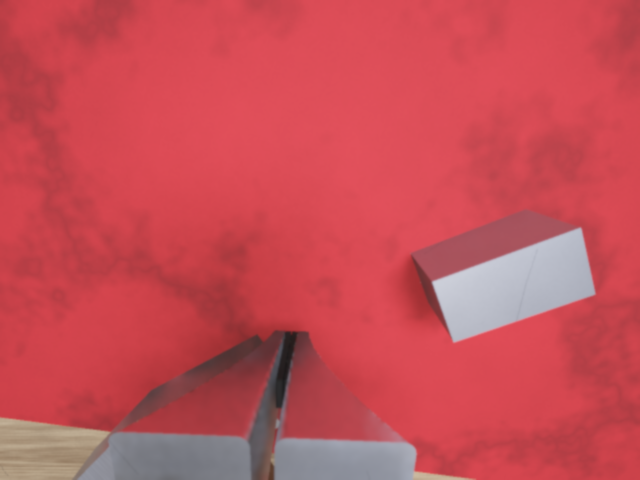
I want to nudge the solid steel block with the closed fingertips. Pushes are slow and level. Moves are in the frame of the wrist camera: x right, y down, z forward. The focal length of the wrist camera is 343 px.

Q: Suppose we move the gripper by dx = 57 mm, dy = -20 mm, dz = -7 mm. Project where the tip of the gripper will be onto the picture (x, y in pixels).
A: (447, 292)

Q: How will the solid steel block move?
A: It slides along with almost no turn.

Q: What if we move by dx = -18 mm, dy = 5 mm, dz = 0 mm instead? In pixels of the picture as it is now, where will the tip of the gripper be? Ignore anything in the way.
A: (244, 356)

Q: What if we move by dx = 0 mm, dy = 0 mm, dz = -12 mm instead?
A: (289, 352)
